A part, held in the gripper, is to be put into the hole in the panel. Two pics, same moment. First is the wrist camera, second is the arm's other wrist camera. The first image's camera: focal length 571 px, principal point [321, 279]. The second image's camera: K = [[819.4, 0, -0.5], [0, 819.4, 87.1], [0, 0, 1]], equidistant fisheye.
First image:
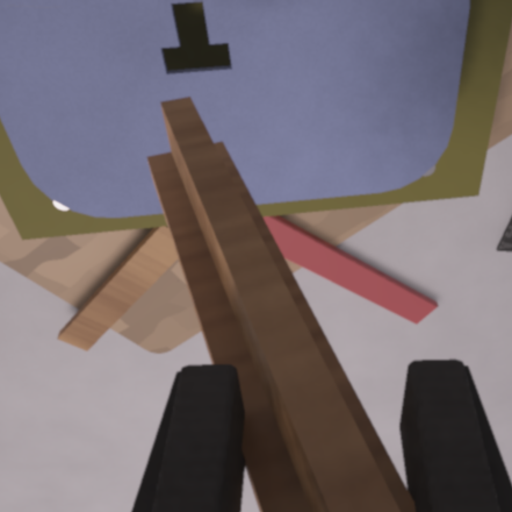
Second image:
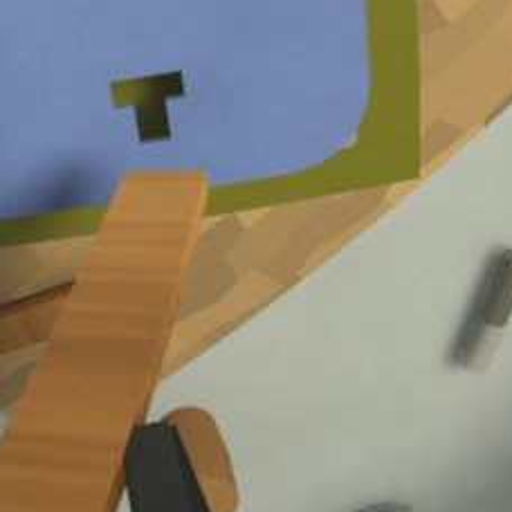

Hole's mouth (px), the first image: [193, 38]
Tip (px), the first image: [182, 136]
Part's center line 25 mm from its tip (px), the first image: [216, 212]
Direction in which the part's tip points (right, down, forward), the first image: [-0.37, -0.63, 0.68]
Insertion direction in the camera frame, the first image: [-0.12, -0.68, 0.72]
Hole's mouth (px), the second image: [150, 110]
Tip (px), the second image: [169, 207]
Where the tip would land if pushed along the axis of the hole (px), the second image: [150, 106]
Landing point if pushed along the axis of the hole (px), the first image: [193, 41]
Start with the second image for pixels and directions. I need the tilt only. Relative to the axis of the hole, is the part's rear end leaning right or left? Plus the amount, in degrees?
15° left
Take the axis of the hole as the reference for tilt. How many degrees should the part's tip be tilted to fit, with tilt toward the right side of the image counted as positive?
-15°
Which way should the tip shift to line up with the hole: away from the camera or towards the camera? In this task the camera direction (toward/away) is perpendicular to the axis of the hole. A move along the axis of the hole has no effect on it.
Away
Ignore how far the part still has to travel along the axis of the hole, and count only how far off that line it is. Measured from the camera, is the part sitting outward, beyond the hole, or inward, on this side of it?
Inward
